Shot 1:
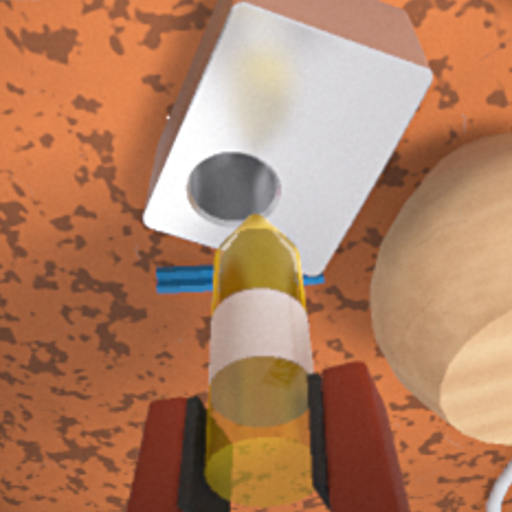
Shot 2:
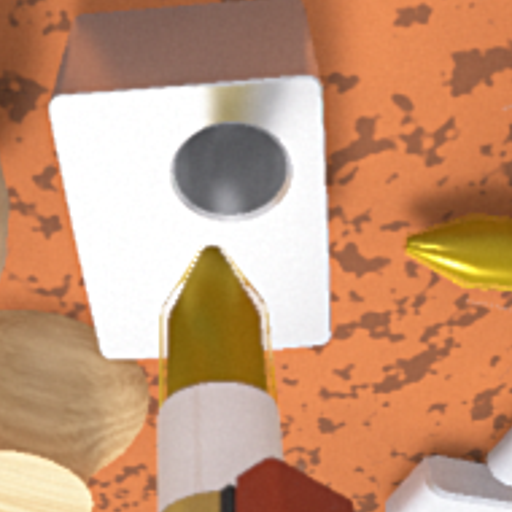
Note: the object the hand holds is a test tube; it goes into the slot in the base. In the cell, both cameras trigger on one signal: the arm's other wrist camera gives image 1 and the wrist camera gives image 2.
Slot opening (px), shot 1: (232, 190)
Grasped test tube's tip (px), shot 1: (255, 221)
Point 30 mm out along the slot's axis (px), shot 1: (228, 283)
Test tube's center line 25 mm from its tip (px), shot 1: (258, 297)
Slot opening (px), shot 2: (230, 174)
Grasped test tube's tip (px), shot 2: (211, 248)
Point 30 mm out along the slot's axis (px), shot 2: (235, 293)
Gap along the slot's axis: 14.1 mm
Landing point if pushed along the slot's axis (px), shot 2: (210, 196)
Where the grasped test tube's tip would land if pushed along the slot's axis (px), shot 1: (256, 181)

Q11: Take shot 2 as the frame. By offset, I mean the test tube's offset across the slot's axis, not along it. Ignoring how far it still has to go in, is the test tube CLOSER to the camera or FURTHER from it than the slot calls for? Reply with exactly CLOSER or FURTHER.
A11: FURTHER

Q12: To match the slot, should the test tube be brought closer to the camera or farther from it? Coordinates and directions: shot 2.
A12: Closer

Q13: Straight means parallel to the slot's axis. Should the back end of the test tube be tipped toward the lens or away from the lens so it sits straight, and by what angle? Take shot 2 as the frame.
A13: Toward the lens, 6°

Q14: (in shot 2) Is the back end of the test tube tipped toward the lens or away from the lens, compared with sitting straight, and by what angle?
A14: Away from the lens, 6°

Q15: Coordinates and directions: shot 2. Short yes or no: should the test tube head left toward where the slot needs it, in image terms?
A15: No
